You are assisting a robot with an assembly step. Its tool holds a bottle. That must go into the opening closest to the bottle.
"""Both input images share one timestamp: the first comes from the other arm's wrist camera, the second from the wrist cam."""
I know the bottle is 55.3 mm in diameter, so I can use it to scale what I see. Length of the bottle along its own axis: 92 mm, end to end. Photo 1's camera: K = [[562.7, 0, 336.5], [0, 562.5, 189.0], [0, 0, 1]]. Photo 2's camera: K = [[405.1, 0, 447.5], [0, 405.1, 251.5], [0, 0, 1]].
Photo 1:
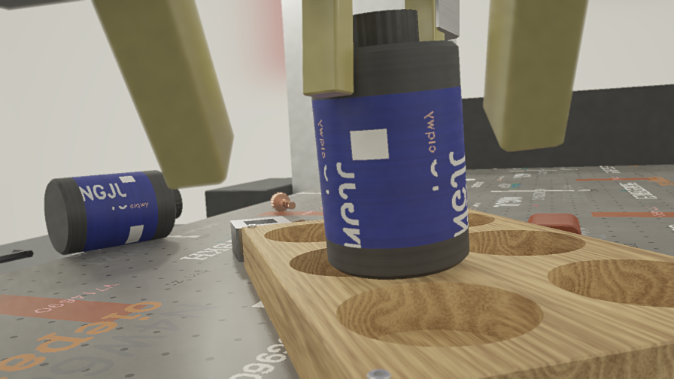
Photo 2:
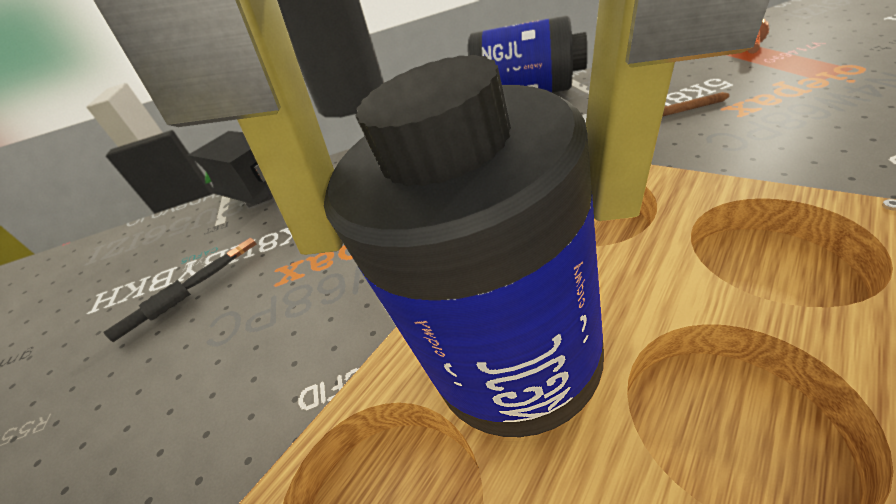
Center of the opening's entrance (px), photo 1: (359, 258)
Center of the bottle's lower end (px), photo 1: (398, 256)
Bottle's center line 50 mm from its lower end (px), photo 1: (388, 130)
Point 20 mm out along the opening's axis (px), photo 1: (357, 210)
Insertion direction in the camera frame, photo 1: [0.05, 0.99, 0.10]
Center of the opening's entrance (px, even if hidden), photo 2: (509, 315)
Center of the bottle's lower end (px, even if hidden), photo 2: (515, 354)
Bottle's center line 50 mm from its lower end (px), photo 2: (479, 248)
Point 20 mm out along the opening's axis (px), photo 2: (503, 278)
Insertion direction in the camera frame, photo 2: [0.20, 0.73, 0.65]
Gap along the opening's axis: 2.6 mm
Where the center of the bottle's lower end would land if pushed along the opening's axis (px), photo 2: (516, 359)
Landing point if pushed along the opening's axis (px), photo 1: (398, 263)
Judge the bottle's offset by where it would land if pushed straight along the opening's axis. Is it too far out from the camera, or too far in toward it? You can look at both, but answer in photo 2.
Too far in toward the camera, 18.8 mm.
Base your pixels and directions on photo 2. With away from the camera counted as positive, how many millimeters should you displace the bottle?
18.8 mm
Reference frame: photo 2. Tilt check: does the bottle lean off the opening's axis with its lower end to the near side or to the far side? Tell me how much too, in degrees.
Far side, 1 degree
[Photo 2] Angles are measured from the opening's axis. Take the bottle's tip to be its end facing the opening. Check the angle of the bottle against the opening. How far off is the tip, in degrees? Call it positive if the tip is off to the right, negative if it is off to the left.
+5°
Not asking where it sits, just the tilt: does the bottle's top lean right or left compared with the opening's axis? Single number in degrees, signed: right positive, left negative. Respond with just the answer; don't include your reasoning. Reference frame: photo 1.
-2
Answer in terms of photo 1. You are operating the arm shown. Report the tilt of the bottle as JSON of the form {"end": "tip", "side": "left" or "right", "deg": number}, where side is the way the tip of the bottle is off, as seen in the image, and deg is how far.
{"end": "tip", "side": "right", "deg": 2}
